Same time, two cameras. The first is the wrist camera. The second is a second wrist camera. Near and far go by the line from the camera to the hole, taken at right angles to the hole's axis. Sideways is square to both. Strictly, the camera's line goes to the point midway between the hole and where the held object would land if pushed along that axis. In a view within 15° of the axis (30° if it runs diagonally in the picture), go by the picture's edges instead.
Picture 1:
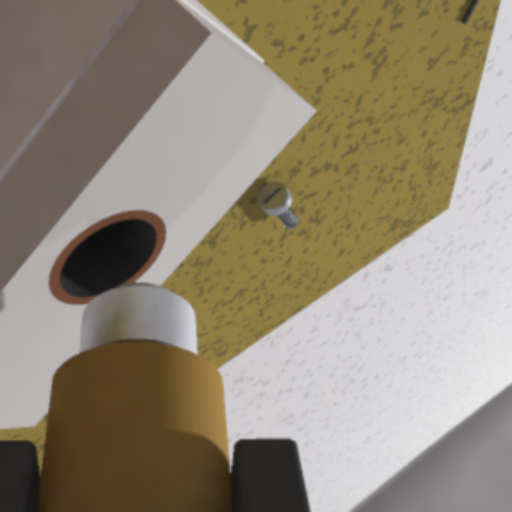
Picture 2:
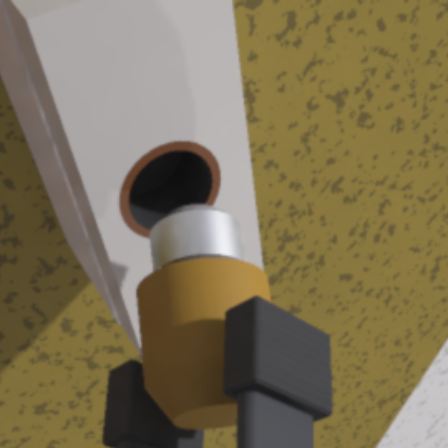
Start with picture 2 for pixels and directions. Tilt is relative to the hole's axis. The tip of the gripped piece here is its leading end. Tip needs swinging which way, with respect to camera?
Away from the camera.
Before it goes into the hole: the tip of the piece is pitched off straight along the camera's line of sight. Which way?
Toward the lens
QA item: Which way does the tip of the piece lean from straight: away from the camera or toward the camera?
The tip leans 12° toward the camera.
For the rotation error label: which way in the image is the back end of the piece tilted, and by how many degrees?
Left, 28°
